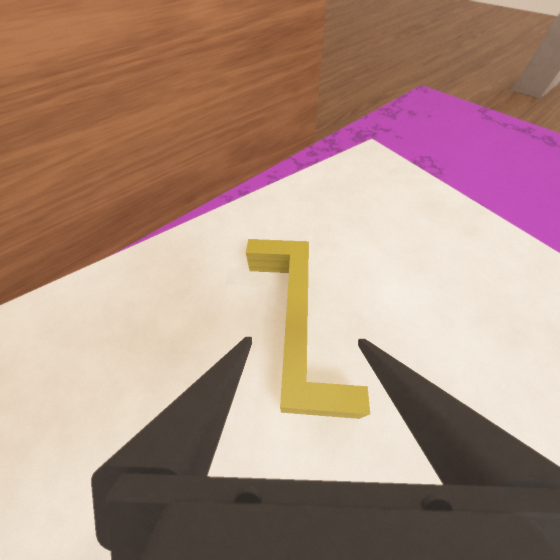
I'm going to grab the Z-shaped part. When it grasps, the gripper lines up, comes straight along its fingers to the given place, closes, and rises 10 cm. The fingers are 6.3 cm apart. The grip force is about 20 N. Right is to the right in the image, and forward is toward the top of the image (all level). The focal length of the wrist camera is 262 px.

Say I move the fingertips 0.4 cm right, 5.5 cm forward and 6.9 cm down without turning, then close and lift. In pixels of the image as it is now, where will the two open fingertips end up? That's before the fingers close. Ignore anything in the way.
(267, 309) and (335, 310)

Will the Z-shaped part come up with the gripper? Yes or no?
Yes
